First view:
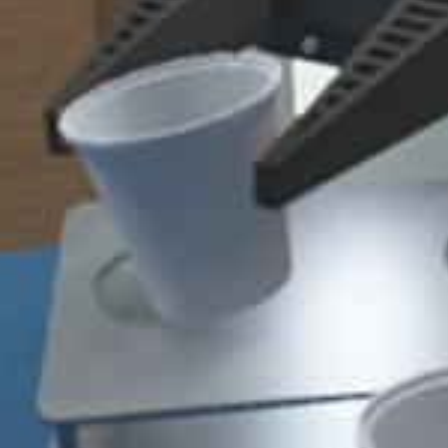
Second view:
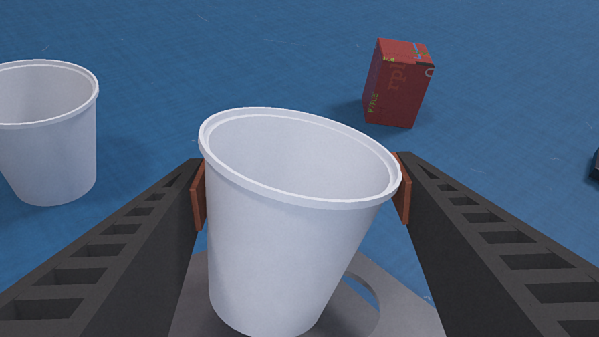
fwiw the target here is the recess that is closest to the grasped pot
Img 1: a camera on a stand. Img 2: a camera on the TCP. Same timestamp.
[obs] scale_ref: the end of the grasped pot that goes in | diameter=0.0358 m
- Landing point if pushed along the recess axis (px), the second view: (267, 304)
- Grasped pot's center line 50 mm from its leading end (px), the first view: (173, 101)
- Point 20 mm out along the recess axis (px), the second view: (317, 252)
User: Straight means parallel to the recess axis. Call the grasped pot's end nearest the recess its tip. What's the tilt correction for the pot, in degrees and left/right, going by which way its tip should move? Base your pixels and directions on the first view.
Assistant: 10° left
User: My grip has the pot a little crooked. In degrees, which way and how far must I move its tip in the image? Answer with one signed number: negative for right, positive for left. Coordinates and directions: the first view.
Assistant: 10°
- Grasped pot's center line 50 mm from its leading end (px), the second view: (301, 151)
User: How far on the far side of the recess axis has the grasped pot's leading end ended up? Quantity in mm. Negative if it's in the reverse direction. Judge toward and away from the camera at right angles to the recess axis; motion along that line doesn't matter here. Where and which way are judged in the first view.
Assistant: -9.4
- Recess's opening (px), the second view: (318, 304)
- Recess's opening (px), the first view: (171, 282)
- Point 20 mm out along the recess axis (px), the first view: (165, 217)
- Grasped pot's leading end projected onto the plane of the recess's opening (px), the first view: (224, 298)
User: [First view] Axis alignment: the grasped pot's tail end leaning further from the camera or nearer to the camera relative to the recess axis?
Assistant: Further
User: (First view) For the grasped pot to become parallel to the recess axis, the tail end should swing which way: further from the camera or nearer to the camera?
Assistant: Nearer
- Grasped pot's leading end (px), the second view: (266, 293)
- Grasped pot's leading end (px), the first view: (223, 284)
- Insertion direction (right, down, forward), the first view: [-0.03, 0.88, 0.47]
